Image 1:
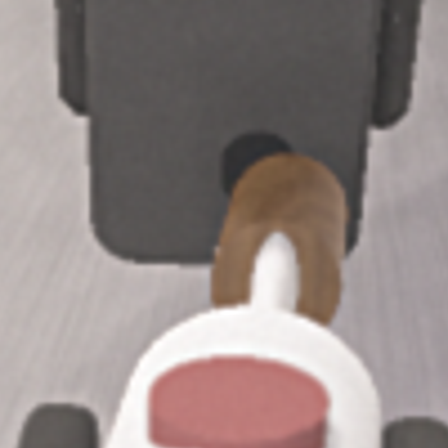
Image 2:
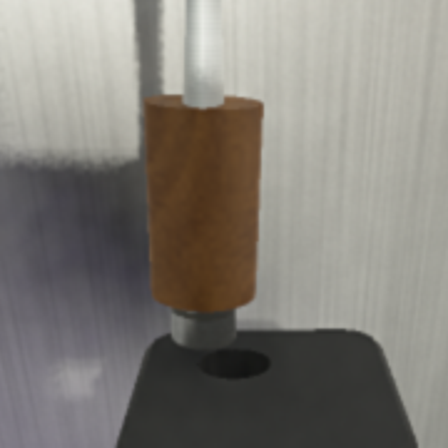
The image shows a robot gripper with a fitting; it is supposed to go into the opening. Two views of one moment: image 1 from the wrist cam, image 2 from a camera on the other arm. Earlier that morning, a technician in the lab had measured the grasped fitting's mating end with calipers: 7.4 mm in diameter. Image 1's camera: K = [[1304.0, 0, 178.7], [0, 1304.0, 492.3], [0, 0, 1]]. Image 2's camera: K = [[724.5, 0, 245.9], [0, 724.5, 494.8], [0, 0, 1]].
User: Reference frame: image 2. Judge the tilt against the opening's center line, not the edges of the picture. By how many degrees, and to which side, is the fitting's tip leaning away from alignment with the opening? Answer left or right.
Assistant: 3 degrees, left
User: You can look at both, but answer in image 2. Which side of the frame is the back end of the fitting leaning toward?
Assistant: Right
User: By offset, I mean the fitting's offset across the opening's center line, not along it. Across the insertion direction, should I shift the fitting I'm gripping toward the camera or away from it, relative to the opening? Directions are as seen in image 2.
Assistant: I should shift it toward the camera.
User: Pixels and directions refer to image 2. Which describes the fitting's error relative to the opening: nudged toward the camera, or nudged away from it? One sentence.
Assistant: It's nudged away from the camera.
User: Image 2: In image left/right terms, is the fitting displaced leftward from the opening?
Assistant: Yes
